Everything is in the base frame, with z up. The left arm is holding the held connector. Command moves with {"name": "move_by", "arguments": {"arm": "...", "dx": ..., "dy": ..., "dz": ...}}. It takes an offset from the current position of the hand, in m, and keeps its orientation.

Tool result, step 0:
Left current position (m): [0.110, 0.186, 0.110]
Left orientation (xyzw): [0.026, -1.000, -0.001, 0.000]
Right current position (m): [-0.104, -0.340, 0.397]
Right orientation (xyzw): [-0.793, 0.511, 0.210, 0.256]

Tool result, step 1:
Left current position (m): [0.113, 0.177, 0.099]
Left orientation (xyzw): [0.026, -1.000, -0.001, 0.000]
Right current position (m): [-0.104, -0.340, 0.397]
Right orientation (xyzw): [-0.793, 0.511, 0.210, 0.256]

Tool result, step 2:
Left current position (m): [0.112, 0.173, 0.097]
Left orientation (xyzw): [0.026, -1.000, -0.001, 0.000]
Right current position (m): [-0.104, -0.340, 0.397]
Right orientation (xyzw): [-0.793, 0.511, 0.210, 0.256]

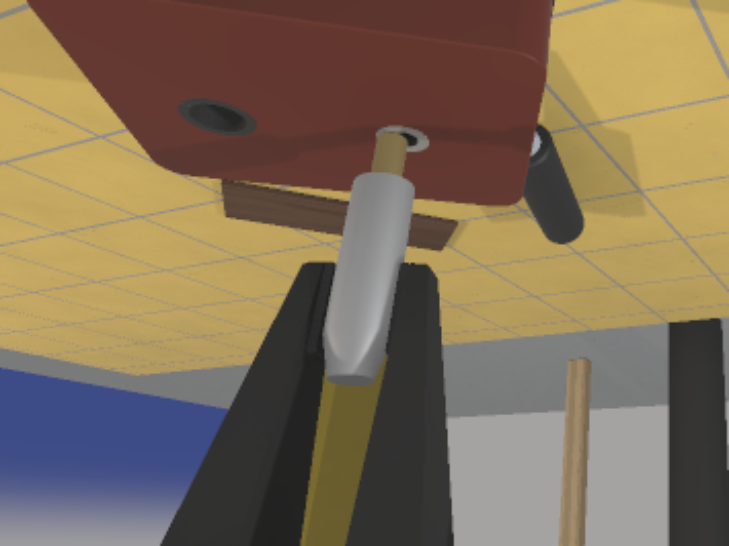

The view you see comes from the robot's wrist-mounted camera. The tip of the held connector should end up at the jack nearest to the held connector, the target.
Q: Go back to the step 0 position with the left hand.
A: {"name": "move_by", "arguments": {"arm": "left", "dx": -0.002, "dy": 0.013, "dz": 0.013}}
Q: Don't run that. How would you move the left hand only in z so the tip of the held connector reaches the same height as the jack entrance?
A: {"name": "move_by", "arguments": {"arm": "left", "dx": 0.000, "dy": 0.000, "dz": -0.002}}
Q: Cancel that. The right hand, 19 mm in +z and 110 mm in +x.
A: {"name": "move_by", "arguments": {"arm": "right", "dx": 0.110, "dy": 0.000, "dz": 0.019}}
